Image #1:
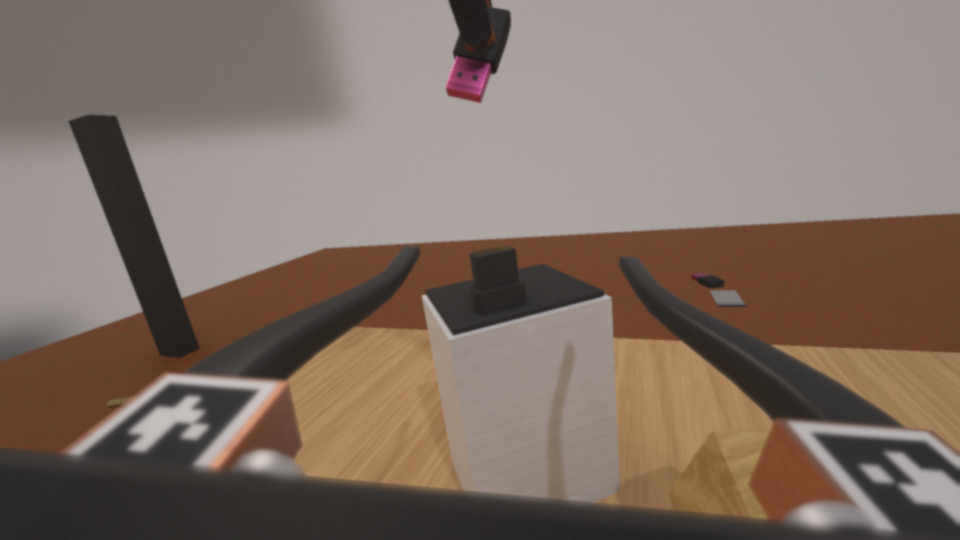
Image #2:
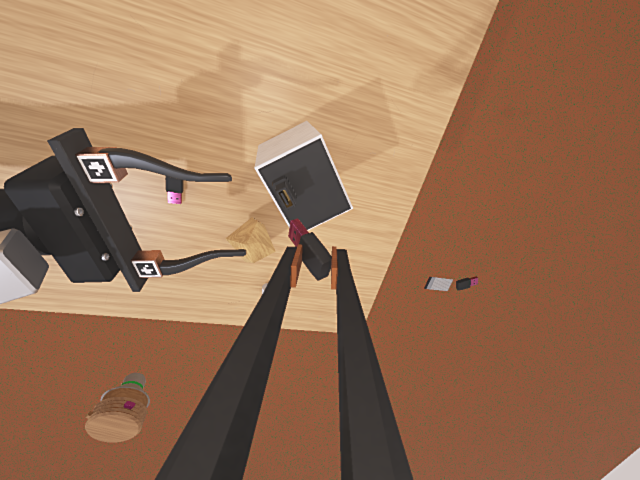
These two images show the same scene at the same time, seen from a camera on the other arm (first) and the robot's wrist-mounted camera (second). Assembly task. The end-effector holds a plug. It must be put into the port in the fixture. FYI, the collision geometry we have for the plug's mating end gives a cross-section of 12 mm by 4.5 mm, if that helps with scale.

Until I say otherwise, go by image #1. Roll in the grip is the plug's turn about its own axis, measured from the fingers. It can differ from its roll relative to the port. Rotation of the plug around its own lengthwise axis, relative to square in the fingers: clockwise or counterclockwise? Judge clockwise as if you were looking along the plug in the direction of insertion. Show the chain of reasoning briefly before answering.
Across its tip, its midline runs from [446, 92] to [480, 99]
Square in the fingers, that would run from [445, 89] to [480, 101]
So it's rolled about 12° clockwise
Final answer: clockwise
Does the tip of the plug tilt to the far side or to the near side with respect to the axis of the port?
near side
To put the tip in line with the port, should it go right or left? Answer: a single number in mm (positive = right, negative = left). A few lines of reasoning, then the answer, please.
Tip at [463, 95], port at [492, 250]
Gap along the axis ≈ 52.8 mm
Pushed straight in, it lands at [483, 250]
Its miss has a component of 8.4 px left
Scale that way ≈ 2.75 px/mm
Offset = 8.4 / 2.75 = 3.1 mm
Final answer: 3.1
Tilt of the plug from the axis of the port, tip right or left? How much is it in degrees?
25 degrees left
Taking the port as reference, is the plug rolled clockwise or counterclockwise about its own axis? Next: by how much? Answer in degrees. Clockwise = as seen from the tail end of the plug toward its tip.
28 degrees clockwise
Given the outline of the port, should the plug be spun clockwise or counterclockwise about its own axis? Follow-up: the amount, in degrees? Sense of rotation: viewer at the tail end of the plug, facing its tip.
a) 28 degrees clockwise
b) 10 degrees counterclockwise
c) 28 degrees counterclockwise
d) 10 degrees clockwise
c
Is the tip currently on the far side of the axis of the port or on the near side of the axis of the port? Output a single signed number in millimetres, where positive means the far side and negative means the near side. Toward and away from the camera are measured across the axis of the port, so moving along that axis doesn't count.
1.5
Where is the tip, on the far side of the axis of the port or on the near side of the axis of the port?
far side
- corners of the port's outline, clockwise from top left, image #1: [473, 252], [505, 246], [510, 248], [477, 255]
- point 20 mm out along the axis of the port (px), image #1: [485, 195]
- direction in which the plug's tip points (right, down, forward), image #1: [-0.31, 0.94, -0.13]
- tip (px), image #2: [292, 227]
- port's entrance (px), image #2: [285, 198]
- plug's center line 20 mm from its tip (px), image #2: [313, 254]
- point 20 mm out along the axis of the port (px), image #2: [287, 209]
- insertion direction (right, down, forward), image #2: [-0.18, -0.46, 0.87]
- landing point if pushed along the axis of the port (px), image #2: [287, 194]
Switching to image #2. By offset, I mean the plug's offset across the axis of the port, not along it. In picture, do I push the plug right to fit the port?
No
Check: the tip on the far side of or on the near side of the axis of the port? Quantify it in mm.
3.1 mm to the near side
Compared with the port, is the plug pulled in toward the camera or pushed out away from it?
Pulled in
